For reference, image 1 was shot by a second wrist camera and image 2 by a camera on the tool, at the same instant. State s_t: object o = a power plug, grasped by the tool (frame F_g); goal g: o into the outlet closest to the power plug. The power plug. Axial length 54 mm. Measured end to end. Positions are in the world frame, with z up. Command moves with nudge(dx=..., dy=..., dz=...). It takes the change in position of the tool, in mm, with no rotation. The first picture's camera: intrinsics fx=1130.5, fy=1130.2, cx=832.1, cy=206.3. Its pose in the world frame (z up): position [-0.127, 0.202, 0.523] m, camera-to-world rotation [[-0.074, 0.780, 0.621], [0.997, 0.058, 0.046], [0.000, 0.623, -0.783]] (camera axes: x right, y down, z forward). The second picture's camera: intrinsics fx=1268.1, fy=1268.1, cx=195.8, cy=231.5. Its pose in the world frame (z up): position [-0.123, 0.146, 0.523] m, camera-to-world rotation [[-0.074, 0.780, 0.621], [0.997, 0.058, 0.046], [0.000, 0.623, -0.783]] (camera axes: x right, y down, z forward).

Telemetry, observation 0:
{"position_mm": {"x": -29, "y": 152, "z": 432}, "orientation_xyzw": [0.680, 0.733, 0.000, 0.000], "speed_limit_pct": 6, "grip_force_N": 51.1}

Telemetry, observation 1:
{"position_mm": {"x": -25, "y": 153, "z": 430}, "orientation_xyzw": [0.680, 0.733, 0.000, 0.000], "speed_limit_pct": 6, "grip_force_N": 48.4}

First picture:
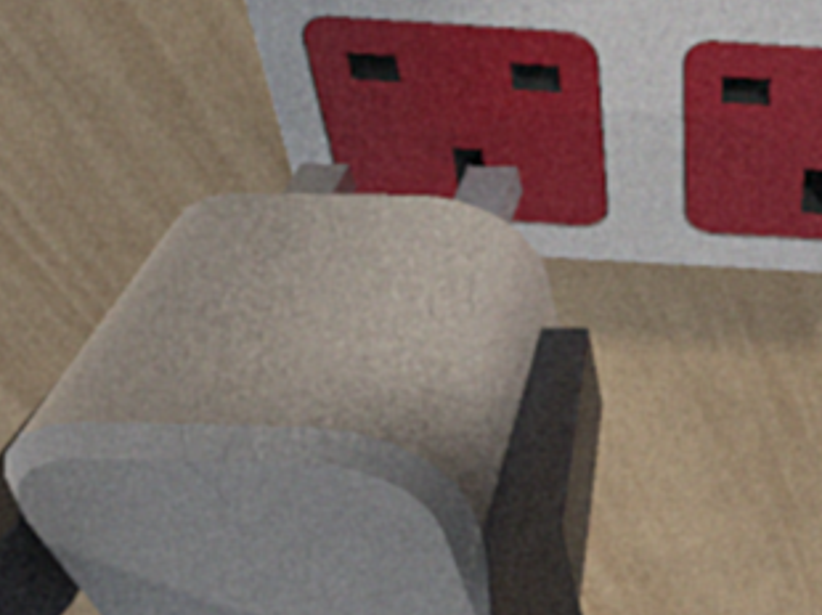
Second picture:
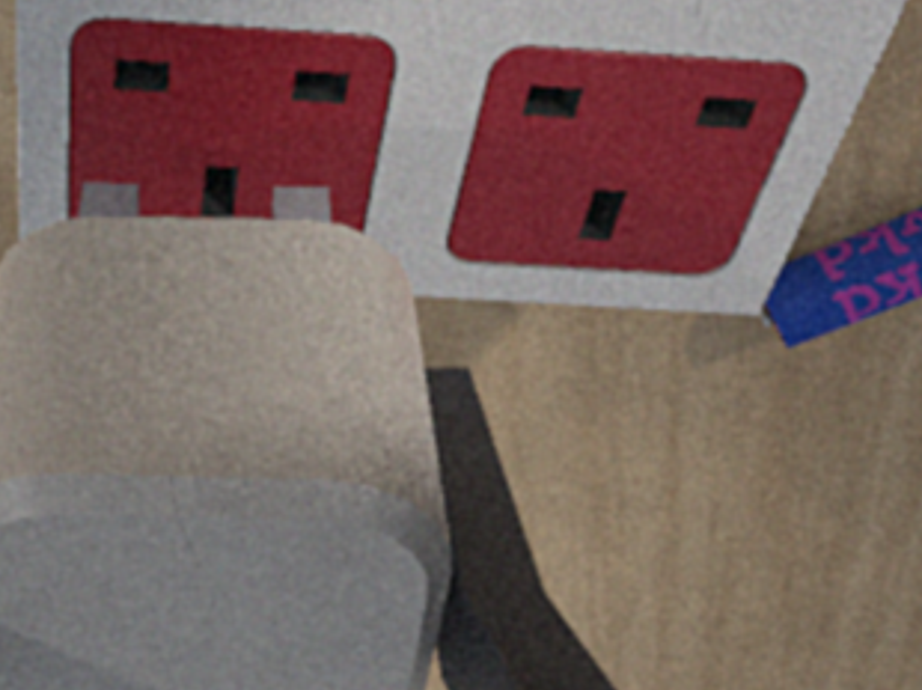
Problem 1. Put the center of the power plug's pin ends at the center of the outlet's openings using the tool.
nudge(dx=-7, dy=2, dz=-14)

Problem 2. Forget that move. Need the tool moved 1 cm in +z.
nudge(dx=0, dy=0, dz=10)
